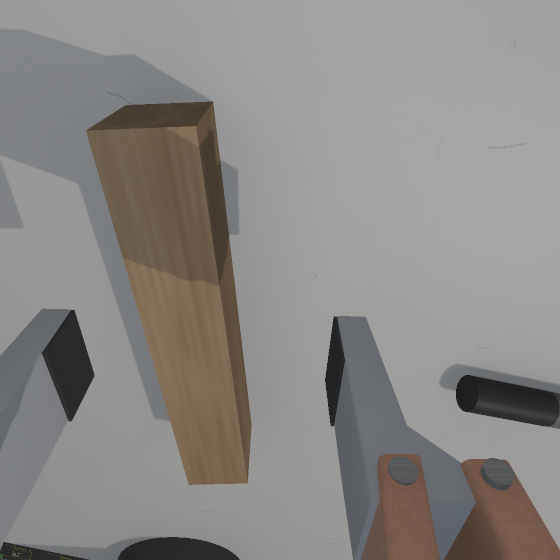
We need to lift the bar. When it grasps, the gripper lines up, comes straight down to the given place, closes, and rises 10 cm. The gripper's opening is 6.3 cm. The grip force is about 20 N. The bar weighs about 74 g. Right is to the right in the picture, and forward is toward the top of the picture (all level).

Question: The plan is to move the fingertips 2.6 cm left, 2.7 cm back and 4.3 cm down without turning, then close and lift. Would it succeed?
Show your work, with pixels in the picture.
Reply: Open fingertips: [80, 318] and [245, 322]
Their height above the table: 1.0 cm
Way in: clear.
The fingers overlap it by 2.1 cm from their tips.
Width at the pads: 2.6 cm
Once gripped, the pads press on it head-on.
Weight: about 74 g
Center of mass: [198, 330], 0.0 cm horizontally from the middle of where it's gripped
The pads can hold that.
Answer: Yes.

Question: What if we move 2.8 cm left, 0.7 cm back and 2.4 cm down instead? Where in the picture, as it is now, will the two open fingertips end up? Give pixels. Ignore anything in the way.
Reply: [31, 310] and [231, 315]

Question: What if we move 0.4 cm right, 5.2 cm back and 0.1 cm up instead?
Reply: [138, 465] and [330, 469]
